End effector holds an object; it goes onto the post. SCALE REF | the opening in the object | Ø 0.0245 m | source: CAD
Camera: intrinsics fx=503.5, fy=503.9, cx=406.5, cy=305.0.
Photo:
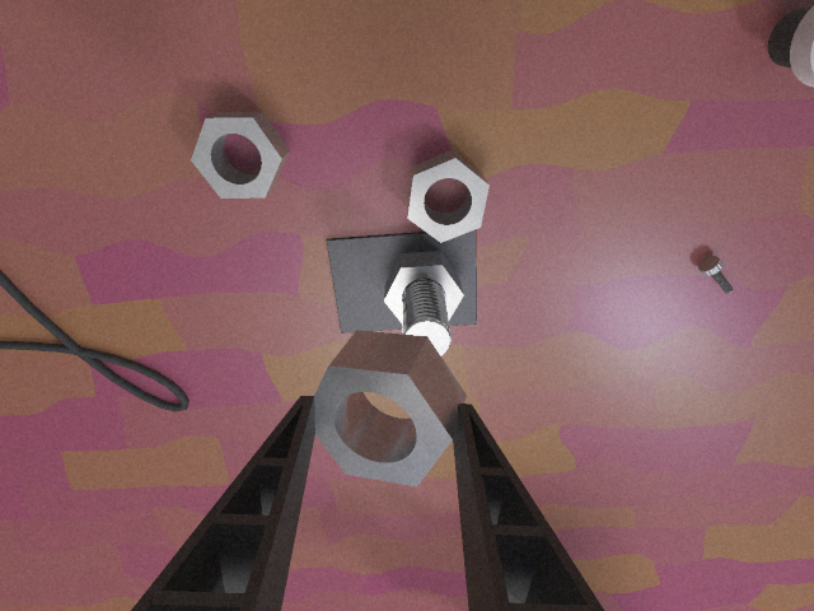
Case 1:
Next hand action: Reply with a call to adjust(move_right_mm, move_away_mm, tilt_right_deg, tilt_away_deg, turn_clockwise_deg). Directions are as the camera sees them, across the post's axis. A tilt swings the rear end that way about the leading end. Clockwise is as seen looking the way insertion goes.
adjust(12.1, 32.6, 17, 2, 0)
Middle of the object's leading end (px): (396, 386)
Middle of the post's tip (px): (427, 341)
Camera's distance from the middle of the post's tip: 24.1 cm
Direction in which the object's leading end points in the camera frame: [0.29, -0.43, 0.85]
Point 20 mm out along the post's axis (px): (429, 365)
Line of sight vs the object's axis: 40 degrees
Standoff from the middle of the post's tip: 76.5 mm
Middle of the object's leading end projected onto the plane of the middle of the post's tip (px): (398, 280)
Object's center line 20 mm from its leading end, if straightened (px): (395, 431)
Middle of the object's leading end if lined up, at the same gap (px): (436, 461)
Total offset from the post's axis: 34.7 mm
